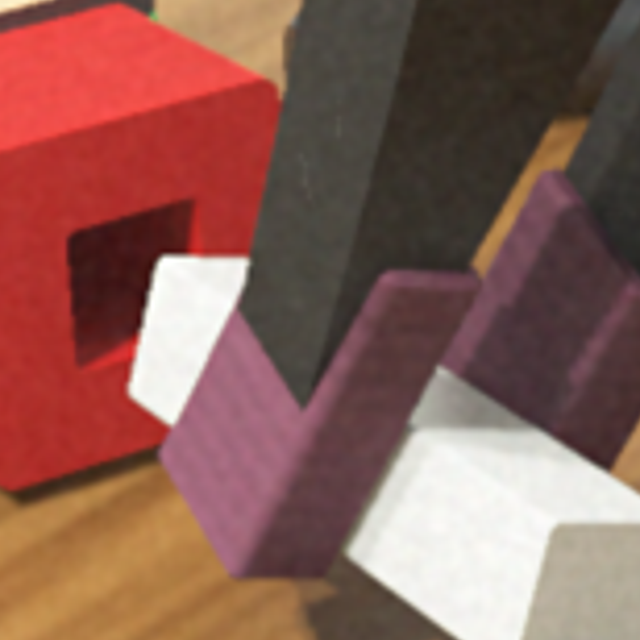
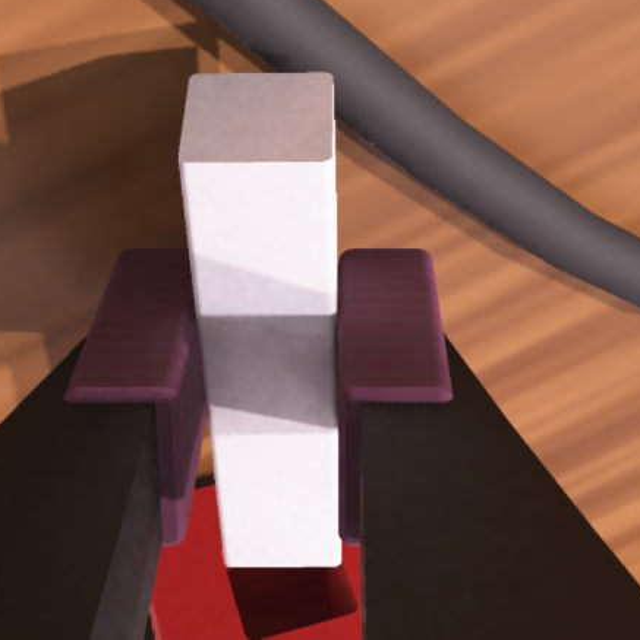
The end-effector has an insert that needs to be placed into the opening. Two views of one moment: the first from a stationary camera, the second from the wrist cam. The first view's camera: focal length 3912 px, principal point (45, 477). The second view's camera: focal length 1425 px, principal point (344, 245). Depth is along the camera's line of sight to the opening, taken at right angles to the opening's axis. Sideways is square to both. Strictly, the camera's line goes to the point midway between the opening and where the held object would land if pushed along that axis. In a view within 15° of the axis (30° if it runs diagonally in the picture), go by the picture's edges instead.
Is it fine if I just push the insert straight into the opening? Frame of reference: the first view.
Not yet. Roll the insert 17° anticlockwise, as seen from its back end. Then slide it straight in.

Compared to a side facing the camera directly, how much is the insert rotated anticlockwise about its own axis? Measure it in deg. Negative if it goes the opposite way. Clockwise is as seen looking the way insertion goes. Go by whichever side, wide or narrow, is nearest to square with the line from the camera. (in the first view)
27

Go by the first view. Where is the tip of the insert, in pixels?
(206, 329)

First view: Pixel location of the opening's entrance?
(137, 284)

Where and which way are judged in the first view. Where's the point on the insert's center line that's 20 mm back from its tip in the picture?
(375, 447)

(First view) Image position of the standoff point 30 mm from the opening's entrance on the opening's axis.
(386, 437)

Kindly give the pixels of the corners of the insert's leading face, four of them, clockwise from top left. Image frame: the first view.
(160, 257), (284, 262), (251, 400), (128, 398)

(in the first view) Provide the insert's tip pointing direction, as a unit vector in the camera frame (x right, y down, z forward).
[-0.48, -0.39, 0.78]

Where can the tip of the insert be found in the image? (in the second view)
(284, 519)

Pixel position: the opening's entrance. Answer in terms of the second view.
(288, 578)

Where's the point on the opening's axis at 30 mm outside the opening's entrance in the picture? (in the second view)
(275, 357)

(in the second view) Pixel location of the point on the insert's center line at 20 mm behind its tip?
(273, 357)

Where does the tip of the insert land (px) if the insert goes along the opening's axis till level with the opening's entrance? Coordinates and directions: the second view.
(287, 577)

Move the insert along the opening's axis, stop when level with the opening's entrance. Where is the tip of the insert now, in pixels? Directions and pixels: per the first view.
(137, 287)
